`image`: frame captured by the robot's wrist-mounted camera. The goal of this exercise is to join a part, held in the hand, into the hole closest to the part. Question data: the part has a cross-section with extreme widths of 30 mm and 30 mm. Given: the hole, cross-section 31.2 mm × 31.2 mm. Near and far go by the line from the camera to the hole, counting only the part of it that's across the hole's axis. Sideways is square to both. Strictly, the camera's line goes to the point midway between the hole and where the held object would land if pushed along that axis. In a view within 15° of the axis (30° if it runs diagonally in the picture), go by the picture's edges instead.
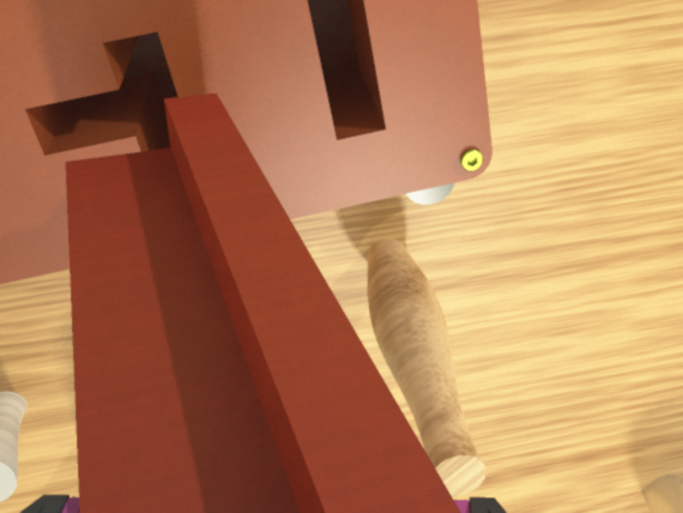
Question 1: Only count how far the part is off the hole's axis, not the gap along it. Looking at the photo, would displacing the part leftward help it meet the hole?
Yes

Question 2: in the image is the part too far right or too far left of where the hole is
too far right

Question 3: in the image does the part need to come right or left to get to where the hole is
left

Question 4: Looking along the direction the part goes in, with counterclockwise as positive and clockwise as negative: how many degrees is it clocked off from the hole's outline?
-10°

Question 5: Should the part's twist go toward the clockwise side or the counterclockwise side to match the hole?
counterclockwise

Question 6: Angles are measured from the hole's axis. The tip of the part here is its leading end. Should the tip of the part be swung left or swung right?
It should be swung right.

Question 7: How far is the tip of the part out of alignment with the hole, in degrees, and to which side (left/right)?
10 degrees, left

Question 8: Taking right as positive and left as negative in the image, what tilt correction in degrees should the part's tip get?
10°

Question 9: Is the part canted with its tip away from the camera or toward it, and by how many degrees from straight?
Tip away from the camera, 6°

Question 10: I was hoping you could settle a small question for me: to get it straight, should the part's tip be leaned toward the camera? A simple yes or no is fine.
Yes

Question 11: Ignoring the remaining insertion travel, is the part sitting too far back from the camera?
Yes.

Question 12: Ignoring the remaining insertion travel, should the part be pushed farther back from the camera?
No.

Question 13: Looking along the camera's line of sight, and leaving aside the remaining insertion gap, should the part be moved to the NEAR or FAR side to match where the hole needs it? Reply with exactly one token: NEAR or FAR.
NEAR
